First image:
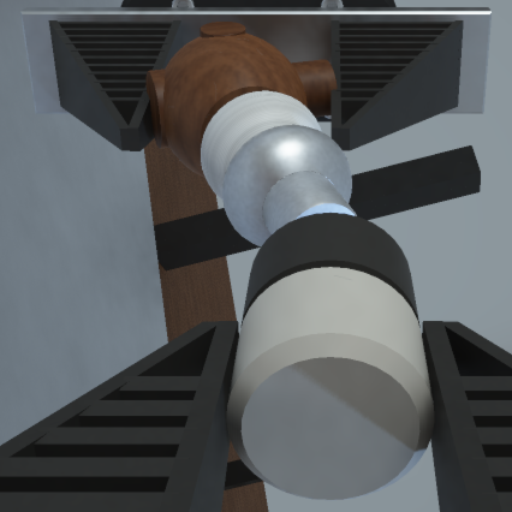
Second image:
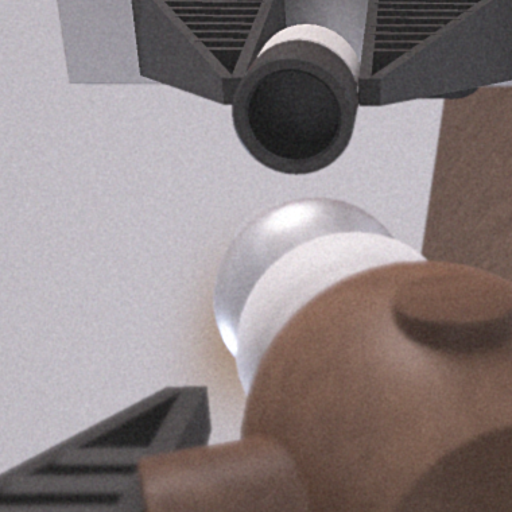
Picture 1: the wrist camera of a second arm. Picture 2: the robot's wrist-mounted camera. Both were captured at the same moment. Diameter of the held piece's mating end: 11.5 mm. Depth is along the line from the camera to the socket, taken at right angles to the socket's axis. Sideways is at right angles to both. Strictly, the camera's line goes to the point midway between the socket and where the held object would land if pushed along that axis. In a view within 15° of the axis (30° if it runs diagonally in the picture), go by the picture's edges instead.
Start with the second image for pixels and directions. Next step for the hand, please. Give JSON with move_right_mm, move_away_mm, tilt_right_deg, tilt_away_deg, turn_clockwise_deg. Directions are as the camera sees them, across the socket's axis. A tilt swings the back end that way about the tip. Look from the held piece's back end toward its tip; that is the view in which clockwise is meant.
{"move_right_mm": -4.0, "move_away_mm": -7.2, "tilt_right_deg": -17, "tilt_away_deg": 12, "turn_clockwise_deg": 0}
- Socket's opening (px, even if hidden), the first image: (330, 284)
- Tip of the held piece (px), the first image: (322, 238)
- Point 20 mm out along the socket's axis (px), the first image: (330, 205)
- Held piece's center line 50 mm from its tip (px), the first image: (231, 106)
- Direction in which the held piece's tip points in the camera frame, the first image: [0.35, 0.48, -0.81]
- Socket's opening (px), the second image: (293, 117)
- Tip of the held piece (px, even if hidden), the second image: (279, 249)
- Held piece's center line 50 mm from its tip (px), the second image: (435, 456)
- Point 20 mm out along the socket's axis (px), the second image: (274, 163)
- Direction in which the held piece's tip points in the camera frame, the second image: [-0.37, -0.33, 0.87]
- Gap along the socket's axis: 27 mm
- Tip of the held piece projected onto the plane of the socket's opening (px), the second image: (303, 173)
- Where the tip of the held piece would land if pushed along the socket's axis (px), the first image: (320, 349)
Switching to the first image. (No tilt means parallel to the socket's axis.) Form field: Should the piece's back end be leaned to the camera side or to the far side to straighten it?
The back end should be leaned 4.7° to the far side.
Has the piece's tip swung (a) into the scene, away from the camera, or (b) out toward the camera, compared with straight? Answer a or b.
a
